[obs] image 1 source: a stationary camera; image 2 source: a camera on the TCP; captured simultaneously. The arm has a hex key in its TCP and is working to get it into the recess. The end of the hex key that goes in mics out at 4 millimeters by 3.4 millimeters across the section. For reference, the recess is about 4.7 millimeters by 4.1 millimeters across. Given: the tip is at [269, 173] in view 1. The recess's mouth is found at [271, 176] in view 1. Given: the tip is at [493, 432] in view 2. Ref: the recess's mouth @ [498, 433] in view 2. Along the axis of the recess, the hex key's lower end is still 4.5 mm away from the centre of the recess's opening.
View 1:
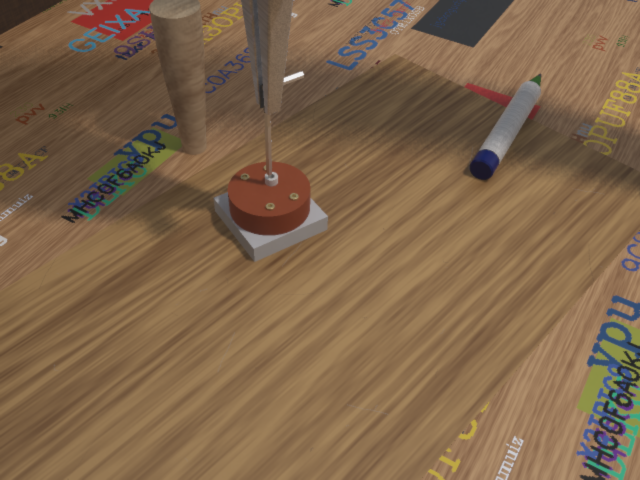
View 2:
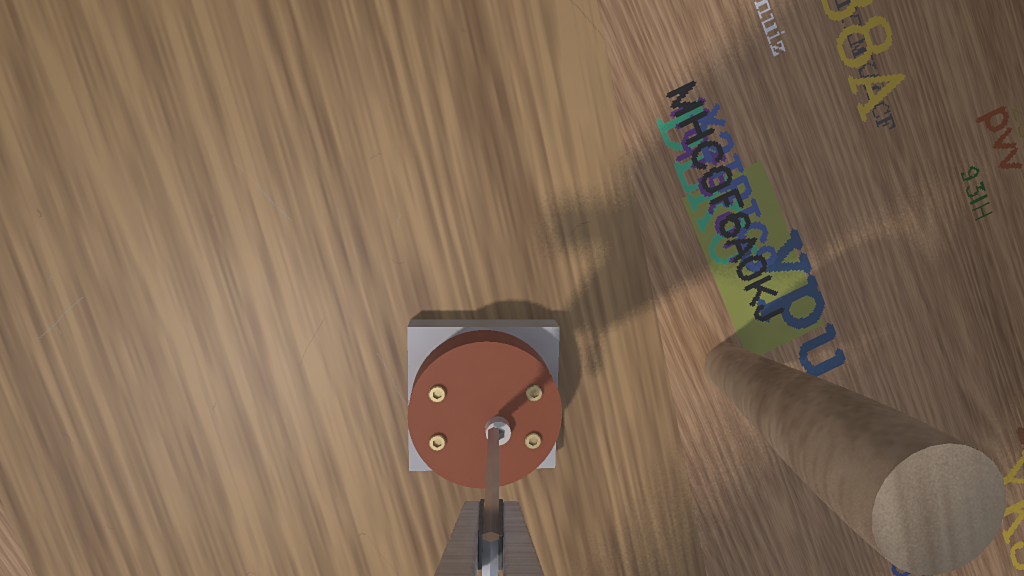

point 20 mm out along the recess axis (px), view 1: [270, 150]
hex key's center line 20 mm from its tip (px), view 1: [268, 148]
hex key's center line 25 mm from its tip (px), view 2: [492, 466]
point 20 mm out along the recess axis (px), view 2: [502, 461]
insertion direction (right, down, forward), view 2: [-0.09, -0.17, 0.98]
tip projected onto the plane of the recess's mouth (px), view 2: [492, 426]
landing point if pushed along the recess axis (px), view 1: [269, 179]
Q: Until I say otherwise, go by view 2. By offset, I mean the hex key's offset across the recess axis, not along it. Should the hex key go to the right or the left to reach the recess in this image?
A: The right
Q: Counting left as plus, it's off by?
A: 1.4 mm
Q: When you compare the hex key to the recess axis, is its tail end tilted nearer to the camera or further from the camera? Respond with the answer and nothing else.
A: nearer
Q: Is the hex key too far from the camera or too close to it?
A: Too close to the camera, by 2.6 mm.
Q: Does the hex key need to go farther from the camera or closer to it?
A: Farther from the camera, by 2.6 mm.
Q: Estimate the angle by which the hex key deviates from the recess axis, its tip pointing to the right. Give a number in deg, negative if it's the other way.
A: 4
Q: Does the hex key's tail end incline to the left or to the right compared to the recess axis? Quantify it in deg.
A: left, 4°
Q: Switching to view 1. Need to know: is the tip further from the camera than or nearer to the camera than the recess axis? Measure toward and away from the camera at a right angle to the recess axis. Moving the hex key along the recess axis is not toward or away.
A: nearer
